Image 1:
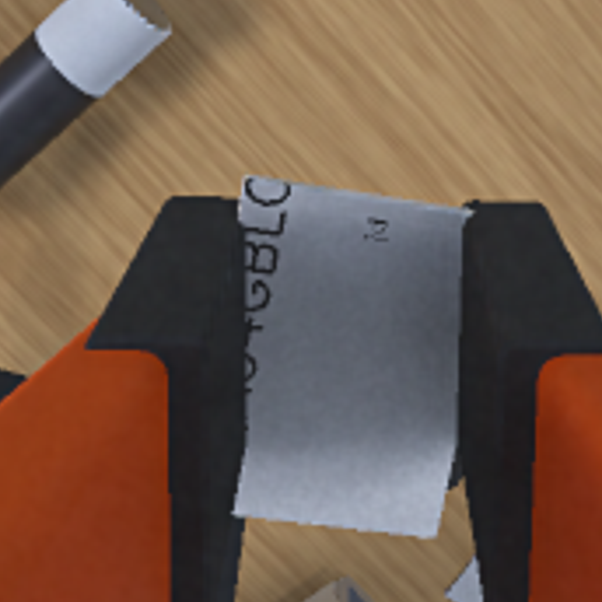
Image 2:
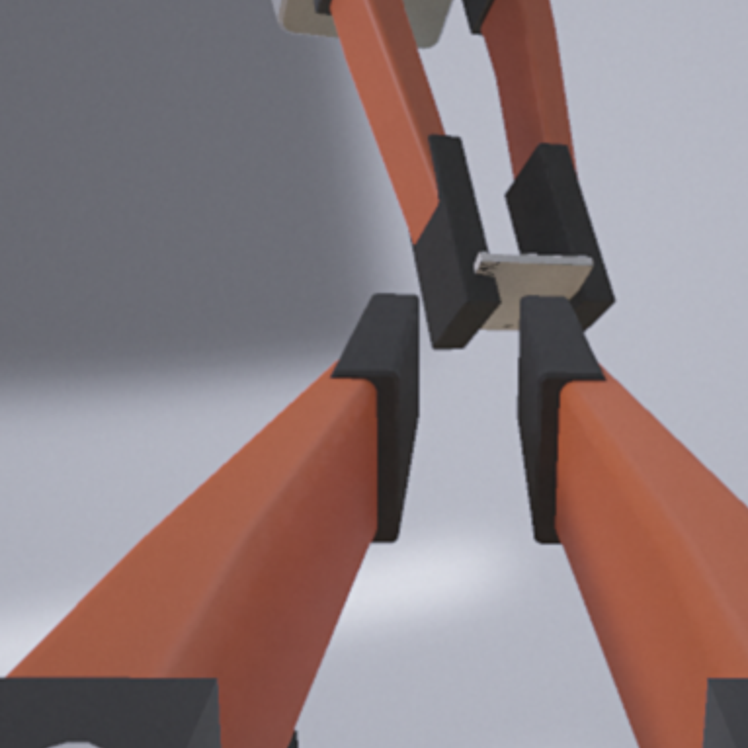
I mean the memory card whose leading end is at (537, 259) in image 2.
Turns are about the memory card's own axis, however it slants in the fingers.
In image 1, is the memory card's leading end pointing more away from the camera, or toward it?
Away
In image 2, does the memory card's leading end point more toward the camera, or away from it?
Toward
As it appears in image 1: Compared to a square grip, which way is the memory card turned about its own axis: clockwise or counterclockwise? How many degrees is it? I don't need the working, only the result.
Counterclockwise, 7.6 deg
